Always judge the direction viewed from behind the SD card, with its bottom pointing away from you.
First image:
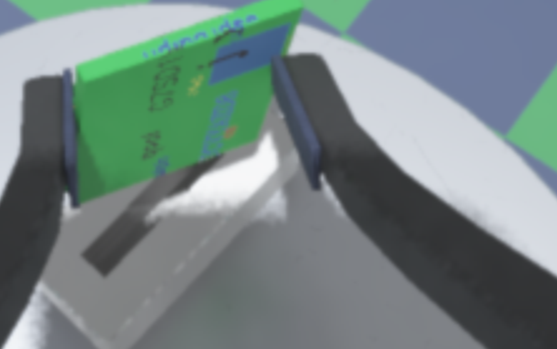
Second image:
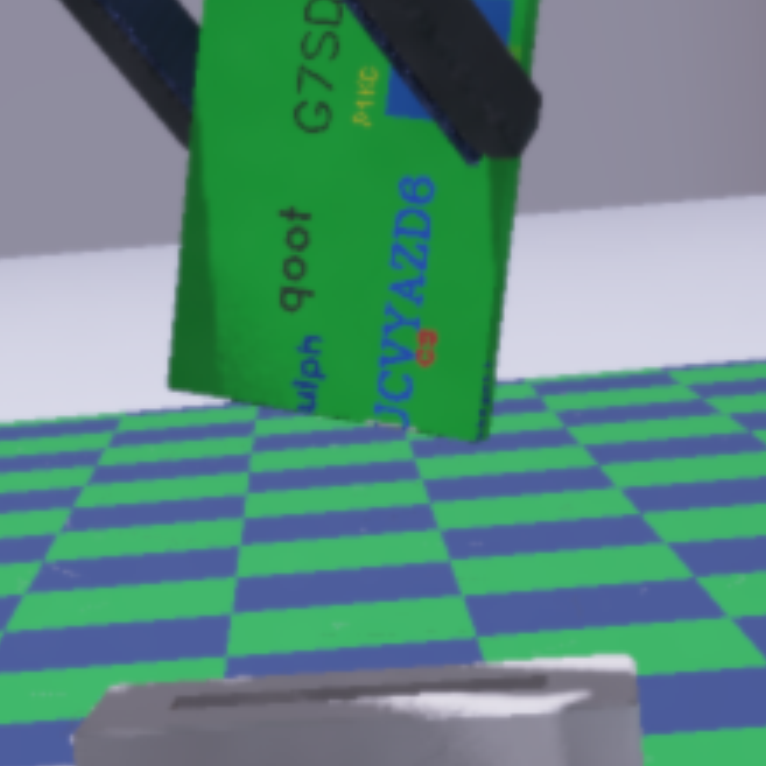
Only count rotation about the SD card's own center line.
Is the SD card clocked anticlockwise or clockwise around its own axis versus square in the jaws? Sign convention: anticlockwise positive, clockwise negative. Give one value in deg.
18
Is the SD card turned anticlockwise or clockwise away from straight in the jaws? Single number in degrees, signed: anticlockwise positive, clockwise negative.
18
